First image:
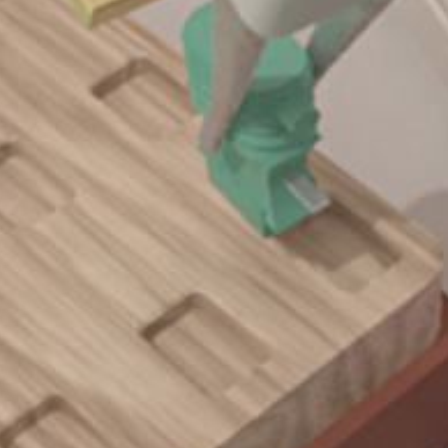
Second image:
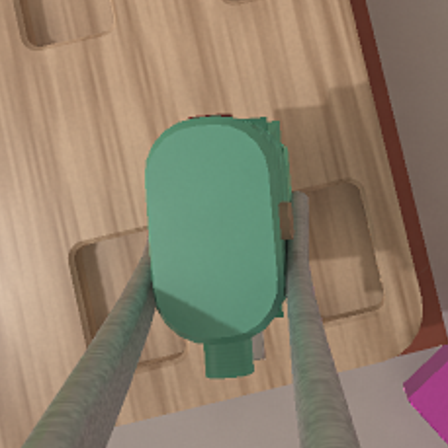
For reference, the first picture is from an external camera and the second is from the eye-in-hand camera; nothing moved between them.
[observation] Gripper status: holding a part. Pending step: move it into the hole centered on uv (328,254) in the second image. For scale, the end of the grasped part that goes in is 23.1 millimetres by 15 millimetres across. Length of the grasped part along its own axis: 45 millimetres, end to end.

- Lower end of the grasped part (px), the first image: [263, 195]
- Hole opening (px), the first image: [340, 240]
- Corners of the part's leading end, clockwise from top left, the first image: [209, 182], [261, 152], [317, 210], [264, 240]
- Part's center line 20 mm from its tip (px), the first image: [255, 132]
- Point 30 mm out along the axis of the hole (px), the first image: [339, 145]
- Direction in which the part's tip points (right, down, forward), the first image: [0.07, 0.54, 0.84]
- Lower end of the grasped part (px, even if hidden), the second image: [253, 208]
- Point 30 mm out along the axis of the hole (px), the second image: [328, 273]
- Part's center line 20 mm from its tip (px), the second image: [238, 216]
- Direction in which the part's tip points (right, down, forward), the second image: [0.04, 0.07, 1.00]
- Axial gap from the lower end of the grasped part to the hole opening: 13.5 mm
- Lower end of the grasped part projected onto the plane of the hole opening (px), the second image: [259, 204]
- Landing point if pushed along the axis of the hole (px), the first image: [265, 237]
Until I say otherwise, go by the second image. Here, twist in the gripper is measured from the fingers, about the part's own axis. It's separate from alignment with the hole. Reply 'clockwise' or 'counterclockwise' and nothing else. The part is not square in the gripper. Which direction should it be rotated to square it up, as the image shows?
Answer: clockwise
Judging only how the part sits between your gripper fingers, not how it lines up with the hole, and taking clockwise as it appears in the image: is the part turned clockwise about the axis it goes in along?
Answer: No
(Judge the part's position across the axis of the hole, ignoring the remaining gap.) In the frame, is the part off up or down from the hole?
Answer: up
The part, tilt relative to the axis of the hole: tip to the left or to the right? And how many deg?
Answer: 2° right
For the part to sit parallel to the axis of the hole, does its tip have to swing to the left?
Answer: Yes
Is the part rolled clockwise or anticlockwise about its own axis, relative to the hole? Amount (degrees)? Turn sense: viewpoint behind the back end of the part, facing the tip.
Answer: 8° clockwise
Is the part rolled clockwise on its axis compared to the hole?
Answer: Yes
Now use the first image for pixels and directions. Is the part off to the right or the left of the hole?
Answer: It's off to the left.
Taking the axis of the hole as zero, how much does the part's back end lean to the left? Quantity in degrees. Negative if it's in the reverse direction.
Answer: 2
